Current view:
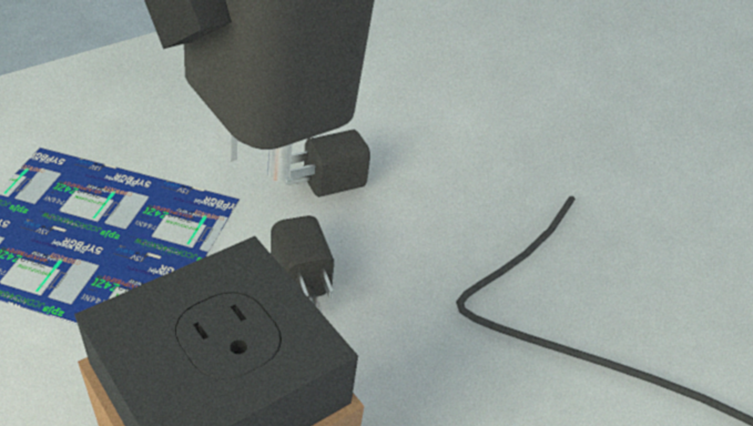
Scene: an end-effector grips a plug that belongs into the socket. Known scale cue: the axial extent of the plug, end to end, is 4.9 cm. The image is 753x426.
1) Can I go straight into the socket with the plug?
Not yet. Tilt the plug's tail end 3° to the left, pivoting on its tip. Shift the plug 10.5 mm to the left and 7.5 mm away from the viewer. Then guide it straight in.
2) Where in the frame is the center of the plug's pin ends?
(264, 159)
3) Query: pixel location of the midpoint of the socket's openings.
(228, 333)
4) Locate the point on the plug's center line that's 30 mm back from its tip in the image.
(272, 35)
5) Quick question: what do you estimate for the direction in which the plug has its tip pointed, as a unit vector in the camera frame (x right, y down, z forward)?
[-0.09, 0.66, 0.75]
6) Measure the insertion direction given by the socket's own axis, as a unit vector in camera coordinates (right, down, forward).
[-0.03, 0.68, 0.74]
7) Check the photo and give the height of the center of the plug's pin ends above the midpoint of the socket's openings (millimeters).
70.7 mm
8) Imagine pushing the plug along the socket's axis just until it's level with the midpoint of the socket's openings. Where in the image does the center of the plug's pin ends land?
(265, 352)
